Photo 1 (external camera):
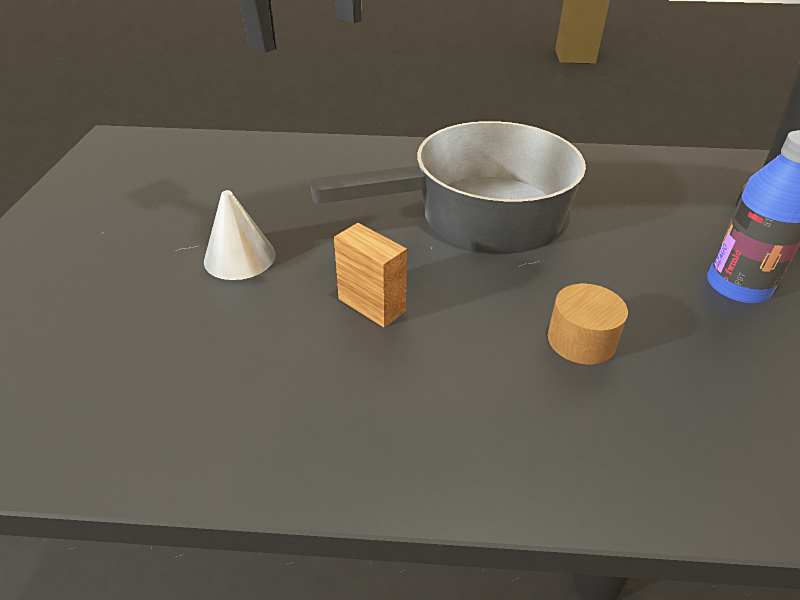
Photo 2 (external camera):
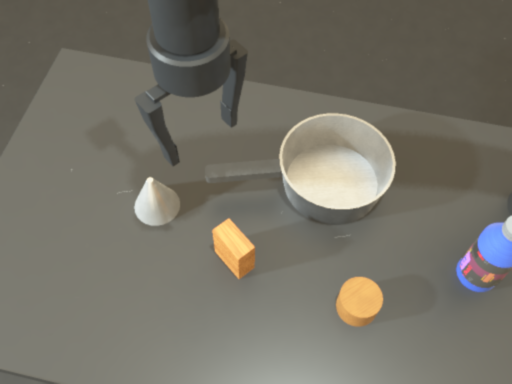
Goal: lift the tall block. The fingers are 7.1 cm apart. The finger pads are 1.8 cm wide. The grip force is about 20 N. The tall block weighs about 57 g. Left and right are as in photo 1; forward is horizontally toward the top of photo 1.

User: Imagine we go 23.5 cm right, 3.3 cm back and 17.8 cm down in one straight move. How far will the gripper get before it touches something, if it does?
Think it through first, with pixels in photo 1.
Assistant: Path of the gripper's tip: [308, 32] to [603, 269]
Height above the table: 20.9 cm to 3.1 cm
After 28.8 cm, a finger hits the wooden cylinder at [574, 284].
Answer: About 28.8 cm
